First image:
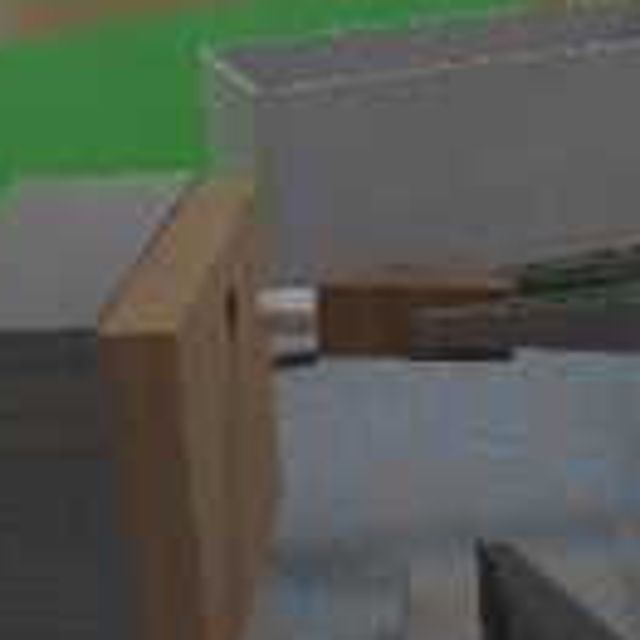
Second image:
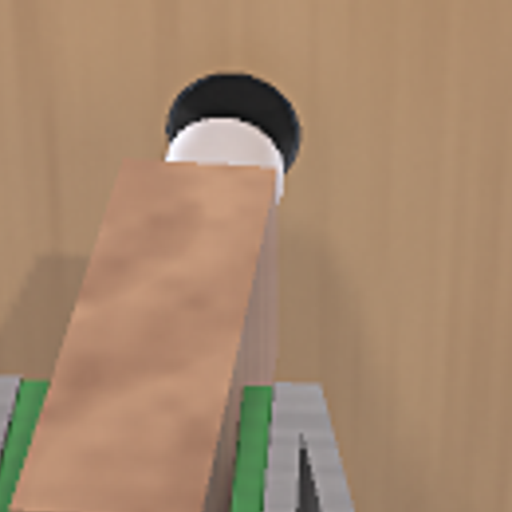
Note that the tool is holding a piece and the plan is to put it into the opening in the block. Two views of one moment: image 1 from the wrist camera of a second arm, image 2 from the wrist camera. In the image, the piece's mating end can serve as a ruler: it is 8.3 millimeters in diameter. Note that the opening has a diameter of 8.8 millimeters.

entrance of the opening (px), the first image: (232, 314)
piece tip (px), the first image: (259, 312)
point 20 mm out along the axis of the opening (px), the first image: (335, 311)
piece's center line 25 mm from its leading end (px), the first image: (390, 314)
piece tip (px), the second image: (225, 167)
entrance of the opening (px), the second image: (233, 133)
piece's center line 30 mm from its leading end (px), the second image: (160, 423)
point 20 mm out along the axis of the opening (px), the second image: (205, 278)
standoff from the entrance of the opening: 5.4 mm
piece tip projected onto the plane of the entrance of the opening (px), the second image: (232, 131)
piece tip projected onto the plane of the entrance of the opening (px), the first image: (231, 313)

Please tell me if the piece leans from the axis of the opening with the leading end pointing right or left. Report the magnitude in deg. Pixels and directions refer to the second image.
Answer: right, 2°

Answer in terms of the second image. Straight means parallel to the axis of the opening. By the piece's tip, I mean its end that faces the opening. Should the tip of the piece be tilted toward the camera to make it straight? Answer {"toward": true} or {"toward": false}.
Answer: {"toward": false}

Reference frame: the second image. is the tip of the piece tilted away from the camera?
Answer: no

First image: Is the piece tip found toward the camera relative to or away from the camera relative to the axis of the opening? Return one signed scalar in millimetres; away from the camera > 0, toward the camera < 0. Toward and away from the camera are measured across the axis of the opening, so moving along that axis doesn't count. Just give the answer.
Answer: -0.1

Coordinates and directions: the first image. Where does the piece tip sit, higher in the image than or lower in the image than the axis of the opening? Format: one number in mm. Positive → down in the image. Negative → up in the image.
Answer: -0.2
